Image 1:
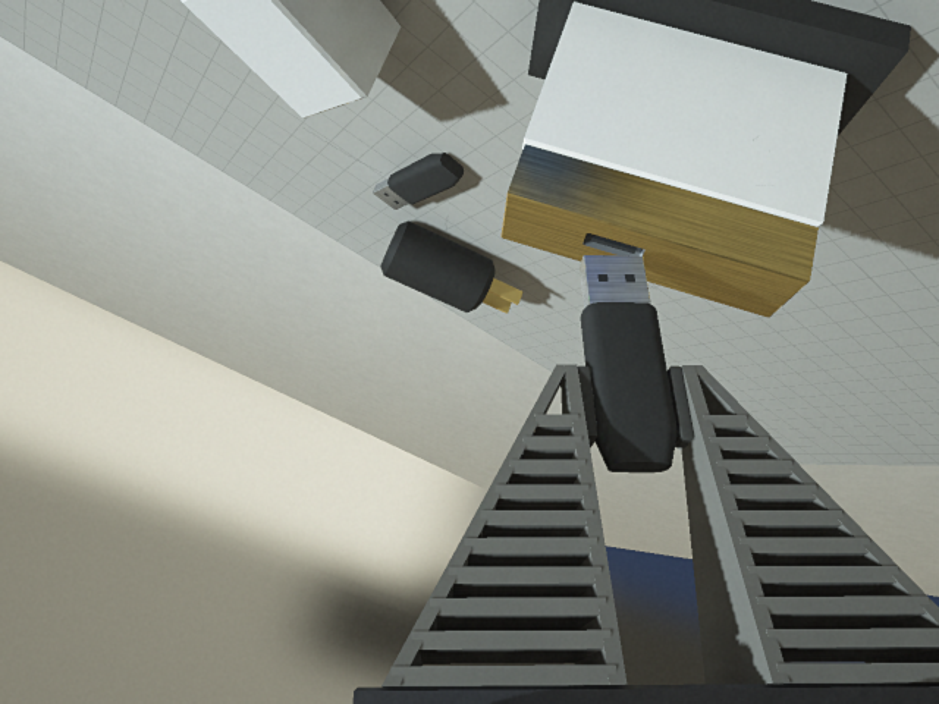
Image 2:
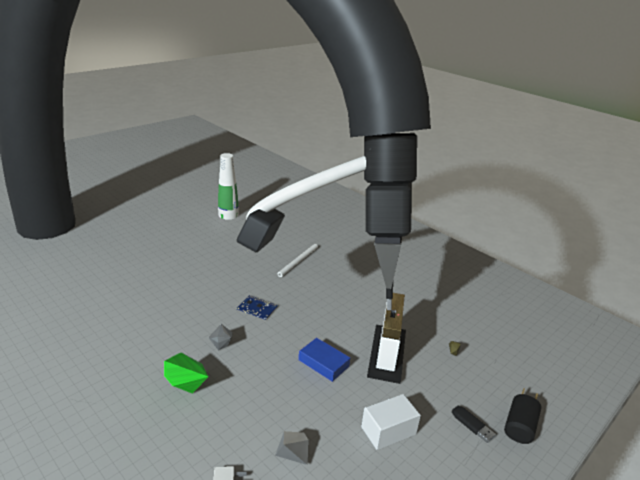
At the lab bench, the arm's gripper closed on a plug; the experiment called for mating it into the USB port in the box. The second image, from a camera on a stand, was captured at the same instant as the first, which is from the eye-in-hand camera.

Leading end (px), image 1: (610, 261)
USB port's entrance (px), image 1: (613, 247)
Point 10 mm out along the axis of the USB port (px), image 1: (601, 287)
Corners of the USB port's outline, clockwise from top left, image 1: (586, 232), (645, 249), (639, 261), (582, 244)
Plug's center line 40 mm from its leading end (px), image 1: (636, 448)
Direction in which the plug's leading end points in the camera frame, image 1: [-0.01, -0.87, 0.48]
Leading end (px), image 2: (389, 308)
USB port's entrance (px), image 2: (393, 313)
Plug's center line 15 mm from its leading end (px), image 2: (389, 294)
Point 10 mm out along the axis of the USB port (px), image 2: (394, 306)
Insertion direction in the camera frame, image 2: [-0.06, 0.86, 0.51]
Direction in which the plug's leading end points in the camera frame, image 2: [0.02, 0.98, 0.20]
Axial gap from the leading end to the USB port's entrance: 6.3 mm
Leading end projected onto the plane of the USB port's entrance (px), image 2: (388, 313)
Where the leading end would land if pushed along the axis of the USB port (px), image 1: (618, 235)

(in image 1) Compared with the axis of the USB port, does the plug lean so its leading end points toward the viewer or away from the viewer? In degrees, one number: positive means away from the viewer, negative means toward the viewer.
7.1

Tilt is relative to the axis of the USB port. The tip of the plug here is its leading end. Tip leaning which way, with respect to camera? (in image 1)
Away from the camera.

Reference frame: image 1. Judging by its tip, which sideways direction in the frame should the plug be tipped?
Right

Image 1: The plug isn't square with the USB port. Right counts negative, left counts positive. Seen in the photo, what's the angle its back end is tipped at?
-19.0°

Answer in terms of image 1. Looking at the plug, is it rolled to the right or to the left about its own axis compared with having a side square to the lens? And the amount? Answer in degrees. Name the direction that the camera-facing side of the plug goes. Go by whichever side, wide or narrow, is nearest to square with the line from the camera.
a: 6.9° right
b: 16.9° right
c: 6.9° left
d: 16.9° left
b

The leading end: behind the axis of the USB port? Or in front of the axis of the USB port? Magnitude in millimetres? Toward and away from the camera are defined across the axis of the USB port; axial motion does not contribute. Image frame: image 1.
In front, 4.6 mm

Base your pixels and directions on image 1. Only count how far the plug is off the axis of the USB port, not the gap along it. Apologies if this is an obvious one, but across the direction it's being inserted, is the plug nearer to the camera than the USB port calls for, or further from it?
nearer
